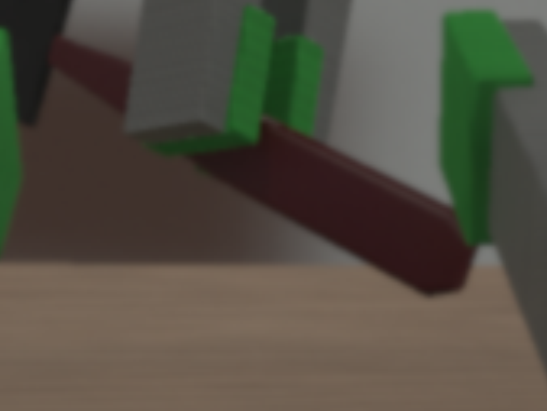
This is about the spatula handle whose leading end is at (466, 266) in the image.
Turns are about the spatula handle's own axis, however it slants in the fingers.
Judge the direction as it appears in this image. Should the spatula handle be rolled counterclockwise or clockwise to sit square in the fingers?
clockwise
